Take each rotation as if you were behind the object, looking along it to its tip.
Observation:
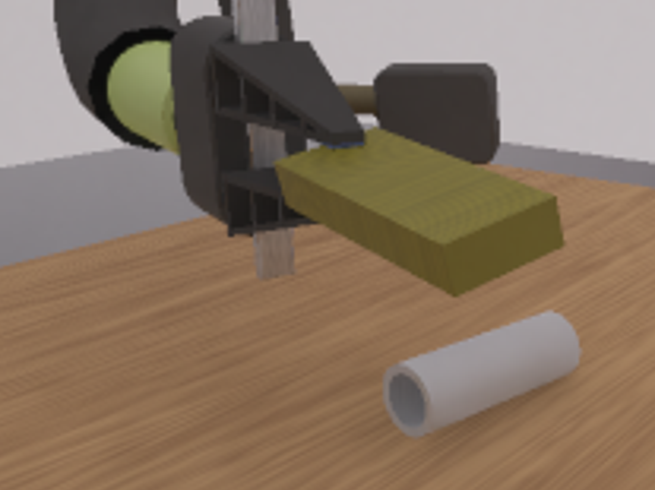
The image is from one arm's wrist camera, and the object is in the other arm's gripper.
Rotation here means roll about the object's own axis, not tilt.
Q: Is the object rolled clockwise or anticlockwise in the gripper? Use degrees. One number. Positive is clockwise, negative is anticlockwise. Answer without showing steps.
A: 13
